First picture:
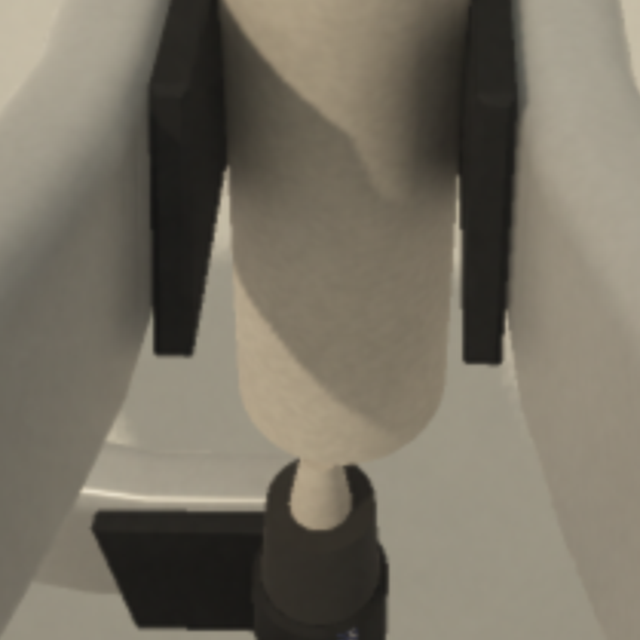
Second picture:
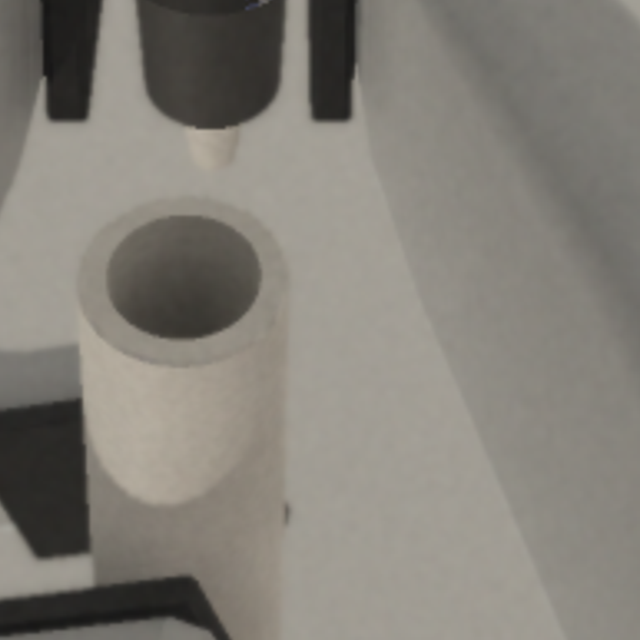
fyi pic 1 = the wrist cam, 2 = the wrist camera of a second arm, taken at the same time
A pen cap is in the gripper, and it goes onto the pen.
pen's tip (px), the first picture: (320, 454)
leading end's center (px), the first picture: (342, 375)
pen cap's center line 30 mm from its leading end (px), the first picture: (344, 95)
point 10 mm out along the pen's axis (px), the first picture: (320, 378)
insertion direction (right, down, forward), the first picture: [-0.04, 0.75, 0.66]
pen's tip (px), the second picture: (213, 153)
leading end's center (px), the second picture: (183, 275)
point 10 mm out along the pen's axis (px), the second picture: (215, 257)
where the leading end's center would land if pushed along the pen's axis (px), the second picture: (179, 130)
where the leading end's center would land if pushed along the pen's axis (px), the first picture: (341, 483)

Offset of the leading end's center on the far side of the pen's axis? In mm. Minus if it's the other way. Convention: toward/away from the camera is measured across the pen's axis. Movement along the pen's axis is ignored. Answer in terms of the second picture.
2.0

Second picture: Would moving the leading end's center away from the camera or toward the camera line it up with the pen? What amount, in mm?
toward, 2.0 mm

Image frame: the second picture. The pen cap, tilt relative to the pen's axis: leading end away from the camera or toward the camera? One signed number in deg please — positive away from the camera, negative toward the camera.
0.1

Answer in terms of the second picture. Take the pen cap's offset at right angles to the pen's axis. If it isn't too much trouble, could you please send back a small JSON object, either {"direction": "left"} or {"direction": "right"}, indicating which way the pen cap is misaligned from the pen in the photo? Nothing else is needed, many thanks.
{"direction": "left"}

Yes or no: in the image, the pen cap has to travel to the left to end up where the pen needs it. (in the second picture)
No

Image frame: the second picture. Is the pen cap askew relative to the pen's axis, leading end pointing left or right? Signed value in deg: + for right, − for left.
0.5

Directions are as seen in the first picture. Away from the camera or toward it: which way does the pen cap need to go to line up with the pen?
away

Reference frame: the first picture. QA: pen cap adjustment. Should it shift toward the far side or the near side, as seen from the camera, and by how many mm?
Far side, 2.5 mm
